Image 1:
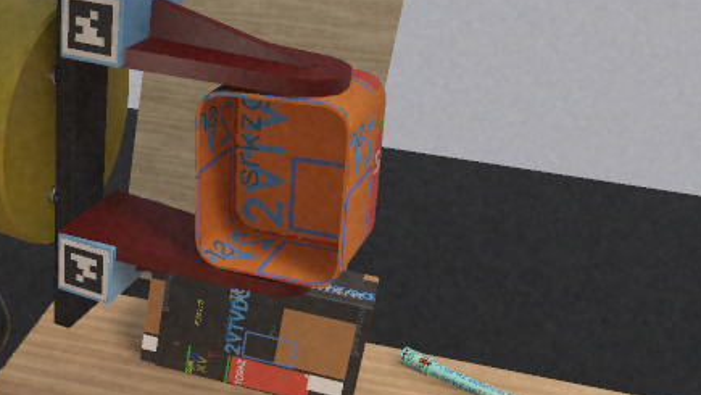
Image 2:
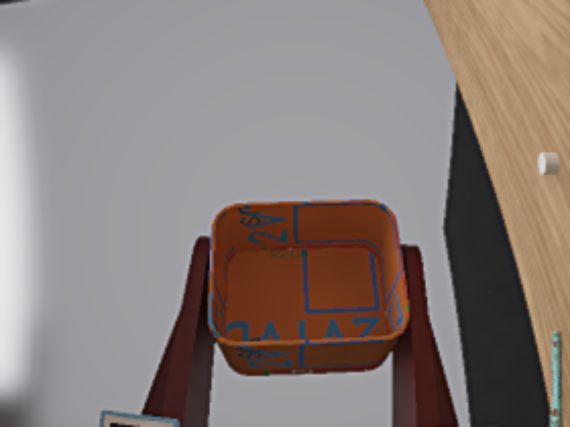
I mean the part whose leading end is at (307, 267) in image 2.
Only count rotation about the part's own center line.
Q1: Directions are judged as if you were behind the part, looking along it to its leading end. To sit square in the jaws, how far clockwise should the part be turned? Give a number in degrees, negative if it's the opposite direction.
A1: -5

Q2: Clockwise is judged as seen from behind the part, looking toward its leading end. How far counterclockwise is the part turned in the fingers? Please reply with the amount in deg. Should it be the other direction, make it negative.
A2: -5

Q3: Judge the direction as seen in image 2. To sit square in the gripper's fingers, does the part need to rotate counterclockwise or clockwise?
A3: clockwise
